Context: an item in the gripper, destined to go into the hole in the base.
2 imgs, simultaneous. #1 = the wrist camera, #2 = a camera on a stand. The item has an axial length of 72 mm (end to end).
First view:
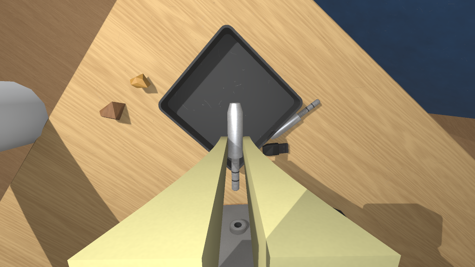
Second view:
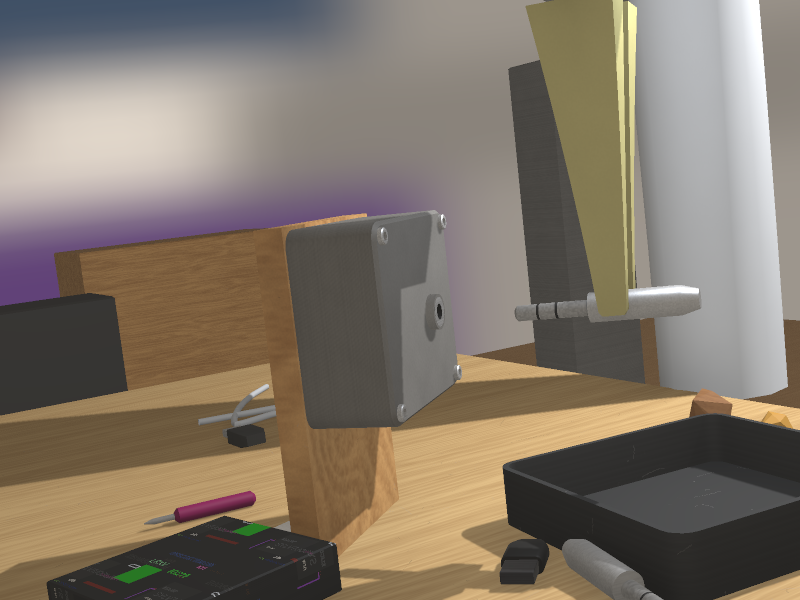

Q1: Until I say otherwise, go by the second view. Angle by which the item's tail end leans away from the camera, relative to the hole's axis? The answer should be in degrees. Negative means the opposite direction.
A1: -2
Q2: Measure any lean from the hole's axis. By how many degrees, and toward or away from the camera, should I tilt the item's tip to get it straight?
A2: 2 degrees, toward the camera.
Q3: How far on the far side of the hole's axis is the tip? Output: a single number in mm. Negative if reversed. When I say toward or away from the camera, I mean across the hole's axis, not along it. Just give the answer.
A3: 1.2
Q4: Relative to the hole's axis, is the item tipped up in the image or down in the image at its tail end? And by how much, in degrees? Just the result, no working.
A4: Up, 1°
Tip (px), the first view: (235, 189)
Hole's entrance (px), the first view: (237, 224)
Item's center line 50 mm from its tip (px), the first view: (235, 131)
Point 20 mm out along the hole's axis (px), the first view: (237, 204)
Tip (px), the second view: (516, 313)
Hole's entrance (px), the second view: (439, 311)
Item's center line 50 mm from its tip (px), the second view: (641, 303)
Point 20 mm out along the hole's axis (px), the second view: (486, 308)
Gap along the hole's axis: 31.9 mm
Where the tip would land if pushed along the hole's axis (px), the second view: (440, 318)
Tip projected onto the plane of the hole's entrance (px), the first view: (236, 222)
